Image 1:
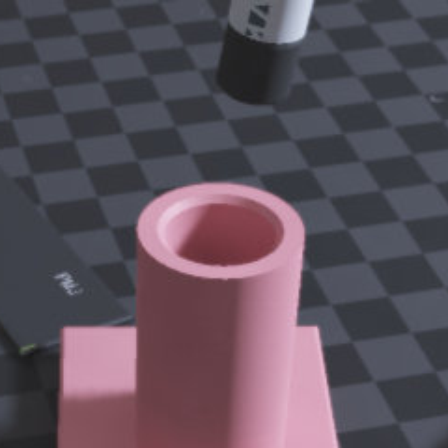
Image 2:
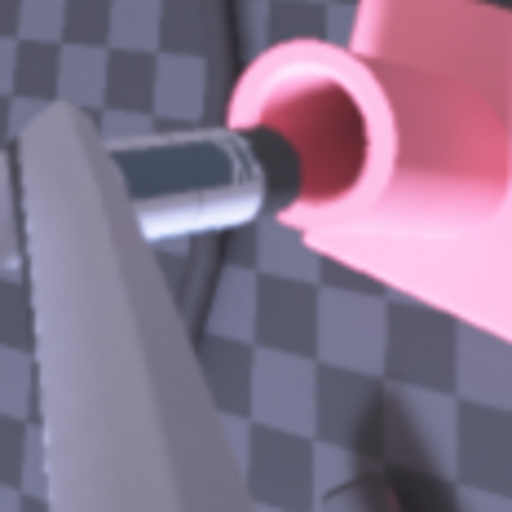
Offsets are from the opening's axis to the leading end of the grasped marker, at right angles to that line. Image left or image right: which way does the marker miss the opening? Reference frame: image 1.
Image right
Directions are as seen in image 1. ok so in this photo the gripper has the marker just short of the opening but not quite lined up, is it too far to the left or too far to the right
too far to the right
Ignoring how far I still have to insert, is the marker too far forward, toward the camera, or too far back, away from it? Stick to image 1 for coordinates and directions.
It's too far back.
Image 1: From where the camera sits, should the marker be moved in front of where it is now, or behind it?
in front
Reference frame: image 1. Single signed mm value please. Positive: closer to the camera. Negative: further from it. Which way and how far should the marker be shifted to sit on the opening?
7.1
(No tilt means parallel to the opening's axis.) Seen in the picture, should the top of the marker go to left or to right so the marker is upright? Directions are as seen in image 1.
left
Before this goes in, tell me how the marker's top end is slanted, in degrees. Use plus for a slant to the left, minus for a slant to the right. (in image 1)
-8°
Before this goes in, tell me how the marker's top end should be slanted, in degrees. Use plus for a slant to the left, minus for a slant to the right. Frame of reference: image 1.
+8°
